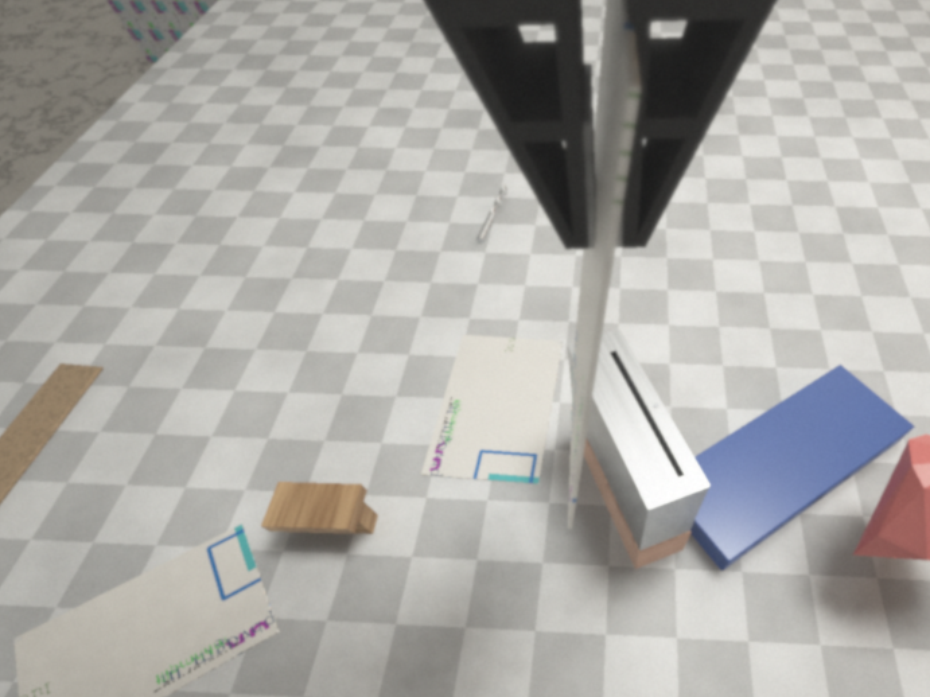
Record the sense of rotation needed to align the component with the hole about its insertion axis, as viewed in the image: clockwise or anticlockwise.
anticlockwise

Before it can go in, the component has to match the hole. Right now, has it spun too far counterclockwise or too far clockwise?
clockwise

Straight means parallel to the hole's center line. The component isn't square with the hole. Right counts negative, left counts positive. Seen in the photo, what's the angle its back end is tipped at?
-7°

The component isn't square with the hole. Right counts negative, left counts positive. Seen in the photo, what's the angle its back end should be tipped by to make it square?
7°

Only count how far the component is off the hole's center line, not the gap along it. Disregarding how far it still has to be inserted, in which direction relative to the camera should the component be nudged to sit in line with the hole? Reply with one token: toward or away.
away

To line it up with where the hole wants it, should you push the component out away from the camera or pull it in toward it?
Push out

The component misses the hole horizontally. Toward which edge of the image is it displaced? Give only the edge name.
left

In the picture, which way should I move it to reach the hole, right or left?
right

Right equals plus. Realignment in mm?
21.1 mm

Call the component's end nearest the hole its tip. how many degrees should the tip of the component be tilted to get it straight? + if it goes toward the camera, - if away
-3°

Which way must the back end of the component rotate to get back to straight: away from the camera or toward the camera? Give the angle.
Toward the camera, 3°
